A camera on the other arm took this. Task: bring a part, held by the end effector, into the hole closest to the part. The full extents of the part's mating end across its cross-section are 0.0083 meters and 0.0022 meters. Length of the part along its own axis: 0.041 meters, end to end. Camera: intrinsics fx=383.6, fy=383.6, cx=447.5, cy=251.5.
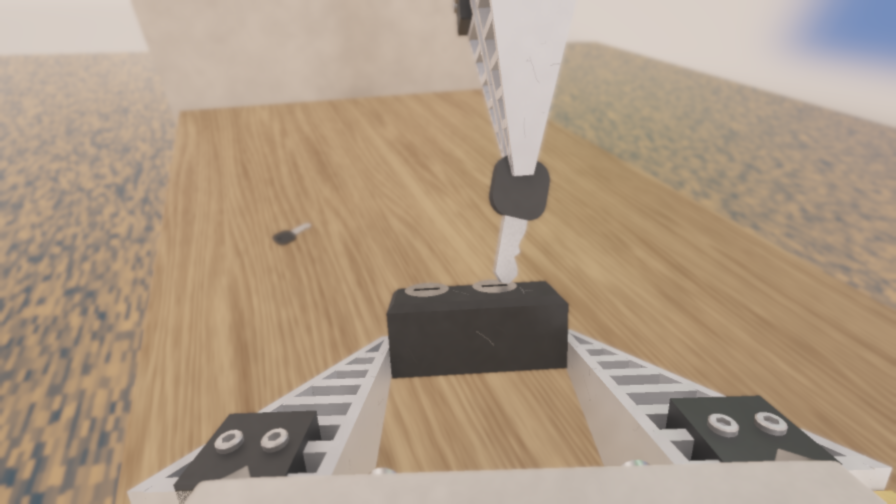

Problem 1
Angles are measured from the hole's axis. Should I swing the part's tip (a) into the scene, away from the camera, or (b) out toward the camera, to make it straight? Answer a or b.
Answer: a
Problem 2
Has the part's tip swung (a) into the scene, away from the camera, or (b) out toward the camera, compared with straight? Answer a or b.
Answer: b
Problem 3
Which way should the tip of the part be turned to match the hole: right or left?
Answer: Right
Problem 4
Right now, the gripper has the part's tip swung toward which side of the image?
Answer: Left
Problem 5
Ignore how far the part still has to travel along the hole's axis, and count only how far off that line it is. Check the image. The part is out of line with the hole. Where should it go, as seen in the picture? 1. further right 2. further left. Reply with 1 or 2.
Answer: 2
